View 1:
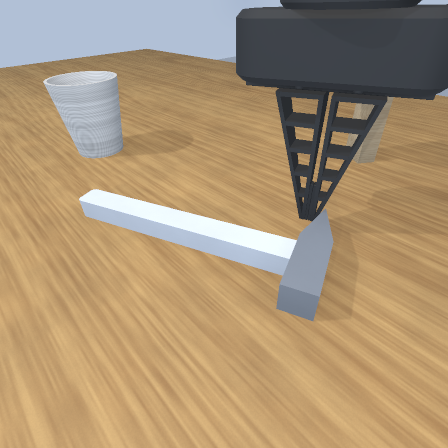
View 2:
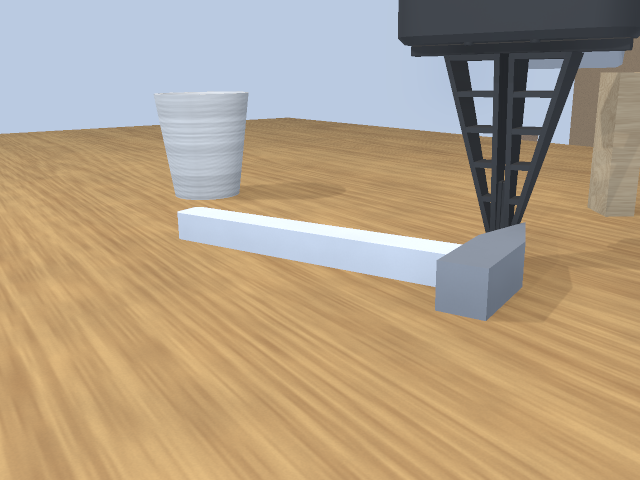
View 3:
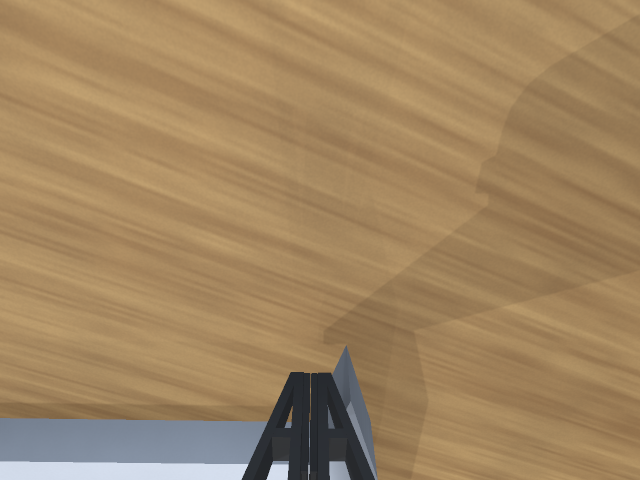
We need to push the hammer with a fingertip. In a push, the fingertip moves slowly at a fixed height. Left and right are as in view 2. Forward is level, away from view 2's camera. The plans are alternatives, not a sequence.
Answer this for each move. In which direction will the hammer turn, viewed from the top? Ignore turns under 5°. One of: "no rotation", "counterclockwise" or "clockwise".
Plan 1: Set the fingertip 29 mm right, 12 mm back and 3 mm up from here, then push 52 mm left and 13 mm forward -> counterclockwise
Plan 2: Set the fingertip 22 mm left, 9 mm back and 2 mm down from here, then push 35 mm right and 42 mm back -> clockwise
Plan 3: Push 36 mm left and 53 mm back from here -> no rotation
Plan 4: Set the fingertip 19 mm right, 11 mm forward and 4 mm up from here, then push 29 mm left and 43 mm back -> clockwise
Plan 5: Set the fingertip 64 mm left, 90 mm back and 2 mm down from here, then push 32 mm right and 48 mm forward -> no rotation
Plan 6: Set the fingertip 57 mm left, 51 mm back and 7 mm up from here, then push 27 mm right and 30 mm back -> counterclockwise
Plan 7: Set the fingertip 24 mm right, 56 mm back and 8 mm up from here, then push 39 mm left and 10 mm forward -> no rotation
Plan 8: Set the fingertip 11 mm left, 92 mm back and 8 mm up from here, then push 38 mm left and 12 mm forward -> clockwise
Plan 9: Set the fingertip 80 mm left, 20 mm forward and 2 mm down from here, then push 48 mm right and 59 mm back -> counterclockwise
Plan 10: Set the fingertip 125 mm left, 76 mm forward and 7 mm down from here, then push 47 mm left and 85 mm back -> counterclockwise
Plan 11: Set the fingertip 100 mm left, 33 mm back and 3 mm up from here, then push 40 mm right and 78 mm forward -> clockwise
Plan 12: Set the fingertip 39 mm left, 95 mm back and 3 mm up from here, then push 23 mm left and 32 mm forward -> clockwise
